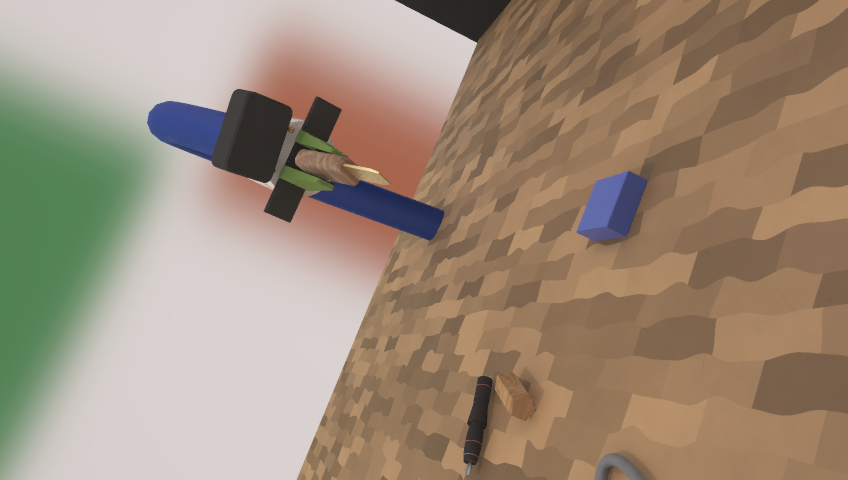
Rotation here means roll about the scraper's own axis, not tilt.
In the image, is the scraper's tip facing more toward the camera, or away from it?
toward
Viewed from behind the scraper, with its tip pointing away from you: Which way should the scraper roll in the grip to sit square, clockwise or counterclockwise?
clockwise
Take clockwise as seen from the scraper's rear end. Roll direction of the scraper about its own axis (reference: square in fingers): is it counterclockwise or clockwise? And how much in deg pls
counterclockwise, 12.3°
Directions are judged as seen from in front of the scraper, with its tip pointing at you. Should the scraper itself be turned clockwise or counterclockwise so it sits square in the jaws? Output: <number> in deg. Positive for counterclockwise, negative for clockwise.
12.3
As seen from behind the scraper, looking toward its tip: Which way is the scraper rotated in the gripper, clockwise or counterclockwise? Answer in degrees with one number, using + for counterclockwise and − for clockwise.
12.3
